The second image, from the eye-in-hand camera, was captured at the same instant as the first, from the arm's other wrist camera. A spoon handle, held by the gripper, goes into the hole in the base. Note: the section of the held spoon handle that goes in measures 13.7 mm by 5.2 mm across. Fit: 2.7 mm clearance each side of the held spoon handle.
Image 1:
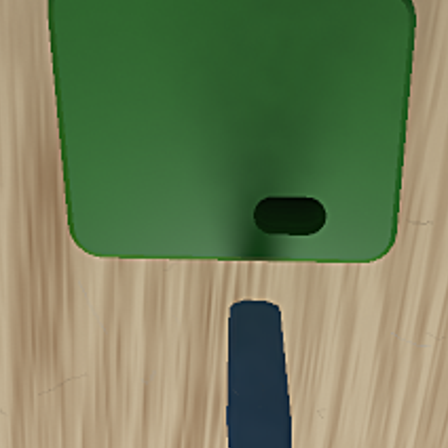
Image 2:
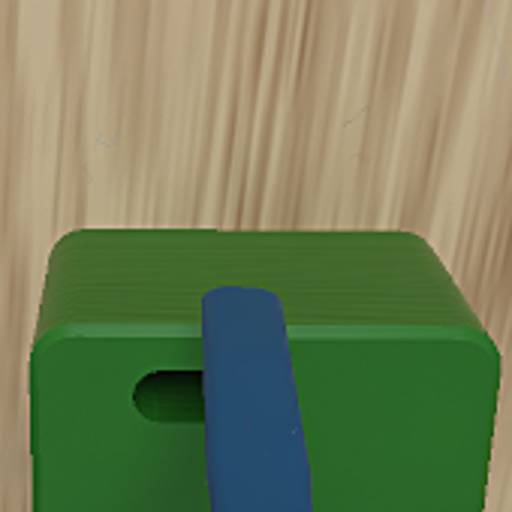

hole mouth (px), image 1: (290, 216)
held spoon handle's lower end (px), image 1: (254, 305)
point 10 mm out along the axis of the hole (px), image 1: (290, 229)
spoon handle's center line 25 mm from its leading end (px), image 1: (256, 347)
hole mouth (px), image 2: (184, 397)
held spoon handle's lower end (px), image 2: (240, 295)
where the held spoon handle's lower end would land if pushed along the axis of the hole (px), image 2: (237, 280)
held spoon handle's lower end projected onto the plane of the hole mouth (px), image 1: (255, 294)

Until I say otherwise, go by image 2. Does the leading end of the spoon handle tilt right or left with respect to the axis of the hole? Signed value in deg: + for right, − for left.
2

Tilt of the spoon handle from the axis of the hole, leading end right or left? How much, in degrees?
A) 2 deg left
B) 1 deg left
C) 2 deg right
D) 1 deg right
C

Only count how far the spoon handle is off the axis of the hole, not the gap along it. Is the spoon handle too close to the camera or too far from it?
Too close

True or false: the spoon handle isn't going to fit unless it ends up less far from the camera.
False

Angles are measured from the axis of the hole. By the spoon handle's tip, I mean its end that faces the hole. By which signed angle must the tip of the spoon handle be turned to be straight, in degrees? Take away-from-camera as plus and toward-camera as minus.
+2°

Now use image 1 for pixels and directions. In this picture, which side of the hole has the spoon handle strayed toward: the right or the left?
It has strayed toward the left.
